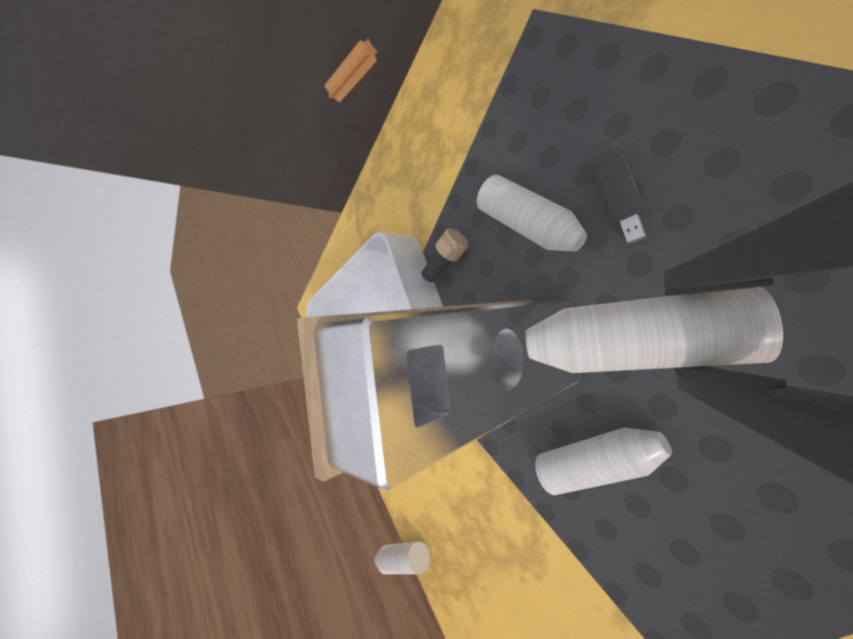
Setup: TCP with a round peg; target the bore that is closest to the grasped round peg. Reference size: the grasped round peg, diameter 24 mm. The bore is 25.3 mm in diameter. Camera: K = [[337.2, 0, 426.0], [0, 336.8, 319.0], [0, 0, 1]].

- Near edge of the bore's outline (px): (491, 359)
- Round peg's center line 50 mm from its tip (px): (682, 330)
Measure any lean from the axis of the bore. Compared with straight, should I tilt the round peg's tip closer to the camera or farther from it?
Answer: Farther from the camera.
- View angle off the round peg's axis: 84 degrees
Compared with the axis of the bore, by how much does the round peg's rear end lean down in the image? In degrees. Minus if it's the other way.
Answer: -4
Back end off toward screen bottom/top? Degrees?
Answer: Toward screen top, 4°
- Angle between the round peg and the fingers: 68 degrees
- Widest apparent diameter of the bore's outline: 61 px
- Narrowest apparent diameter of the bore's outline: 32 px
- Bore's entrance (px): (508, 359)
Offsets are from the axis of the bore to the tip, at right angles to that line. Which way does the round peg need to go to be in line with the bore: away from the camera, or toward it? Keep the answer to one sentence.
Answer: It needs to go away from the camera.
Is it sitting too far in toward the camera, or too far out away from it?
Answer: Too far in toward the camera
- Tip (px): (528, 344)
